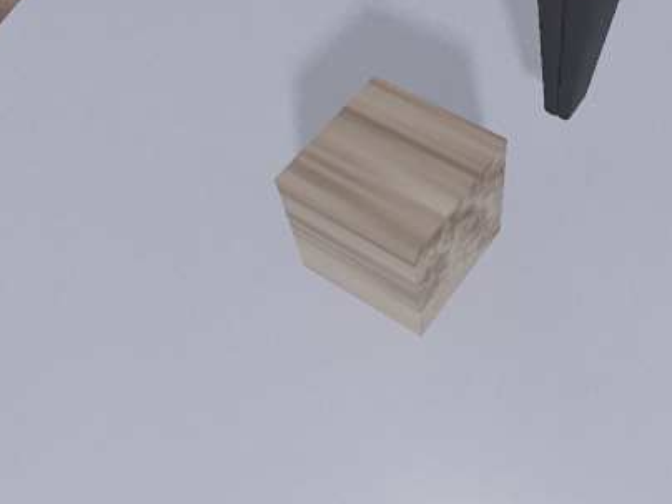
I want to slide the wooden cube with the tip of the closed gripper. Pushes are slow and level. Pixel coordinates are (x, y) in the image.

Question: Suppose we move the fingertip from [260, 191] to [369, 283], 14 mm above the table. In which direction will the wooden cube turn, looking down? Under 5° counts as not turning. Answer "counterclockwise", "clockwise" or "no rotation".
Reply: counterclockwise
